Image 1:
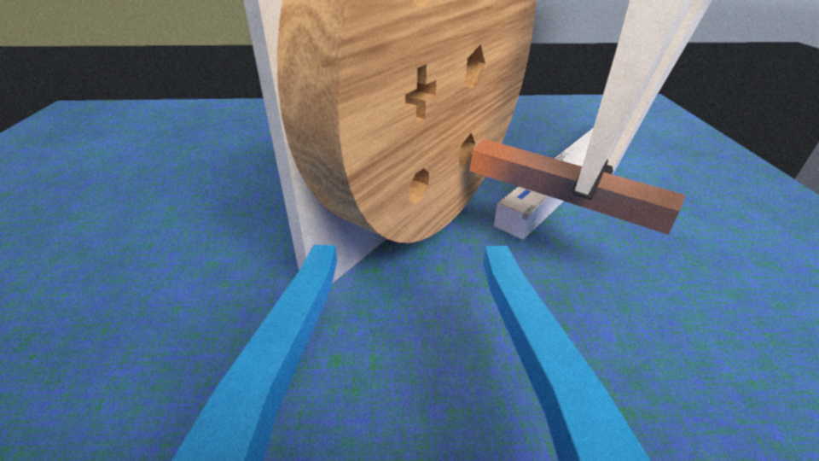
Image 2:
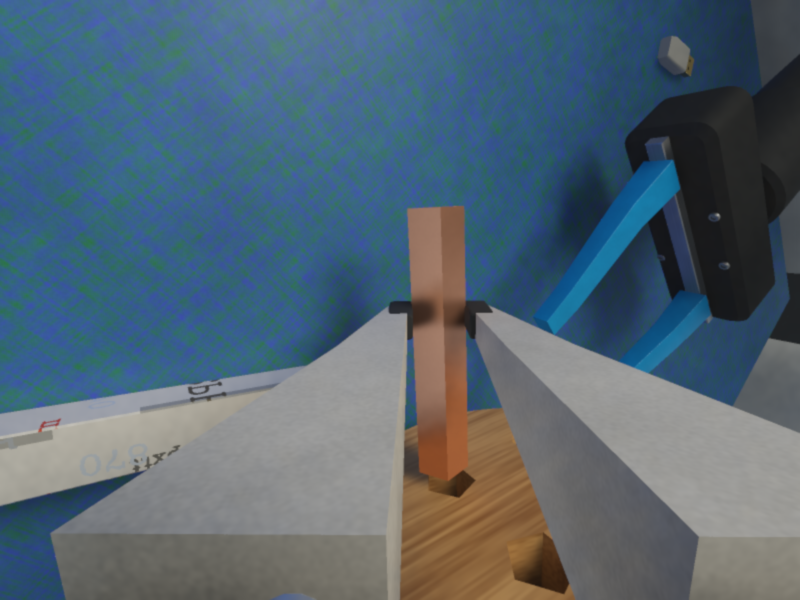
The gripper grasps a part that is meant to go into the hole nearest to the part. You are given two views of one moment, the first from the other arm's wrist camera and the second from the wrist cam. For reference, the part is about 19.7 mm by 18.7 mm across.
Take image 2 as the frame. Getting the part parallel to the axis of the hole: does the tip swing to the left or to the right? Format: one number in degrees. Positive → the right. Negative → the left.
0
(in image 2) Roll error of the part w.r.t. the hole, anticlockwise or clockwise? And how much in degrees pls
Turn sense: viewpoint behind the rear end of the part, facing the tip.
7° clockwise
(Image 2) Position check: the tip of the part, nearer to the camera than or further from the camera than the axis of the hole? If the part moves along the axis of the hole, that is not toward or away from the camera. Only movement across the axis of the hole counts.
Further
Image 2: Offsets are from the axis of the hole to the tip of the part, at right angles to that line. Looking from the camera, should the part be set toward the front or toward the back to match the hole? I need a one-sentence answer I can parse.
It should be set toward the front.
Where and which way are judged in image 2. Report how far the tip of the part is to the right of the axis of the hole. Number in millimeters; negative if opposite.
-3
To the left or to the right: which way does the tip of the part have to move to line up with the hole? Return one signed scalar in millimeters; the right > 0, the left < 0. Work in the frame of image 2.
+3
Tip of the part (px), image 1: (478, 156)
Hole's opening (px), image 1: (467, 150)
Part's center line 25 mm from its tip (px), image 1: (519, 169)
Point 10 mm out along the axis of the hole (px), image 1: (482, 155)
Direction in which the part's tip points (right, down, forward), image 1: [-0.82, -0.35, 0.46]
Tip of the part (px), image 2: (442, 464)
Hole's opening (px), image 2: (449, 480)
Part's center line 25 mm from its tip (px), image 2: (440, 408)
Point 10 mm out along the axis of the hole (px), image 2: (448, 458)
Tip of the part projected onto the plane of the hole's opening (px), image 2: (442, 478)
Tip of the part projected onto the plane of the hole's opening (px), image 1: (467, 153)
